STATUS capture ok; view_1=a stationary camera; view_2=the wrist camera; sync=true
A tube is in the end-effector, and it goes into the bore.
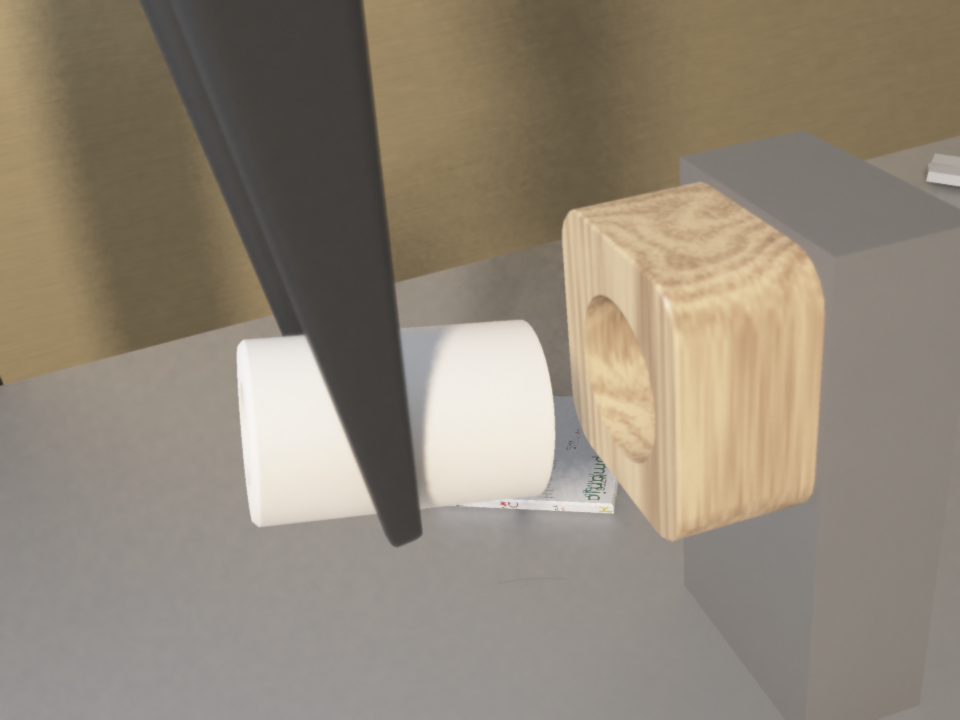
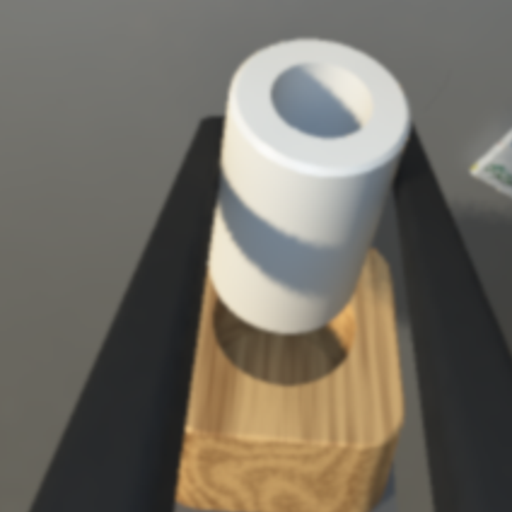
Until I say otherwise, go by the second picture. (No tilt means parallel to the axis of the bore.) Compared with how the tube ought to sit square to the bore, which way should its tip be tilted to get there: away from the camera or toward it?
Toward it
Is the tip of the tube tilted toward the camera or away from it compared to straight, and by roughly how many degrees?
Away from the camera, 8°
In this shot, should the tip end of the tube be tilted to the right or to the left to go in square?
It should be tilted to the right.
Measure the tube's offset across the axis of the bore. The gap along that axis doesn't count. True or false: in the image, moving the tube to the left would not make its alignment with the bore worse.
False
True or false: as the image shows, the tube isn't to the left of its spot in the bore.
False
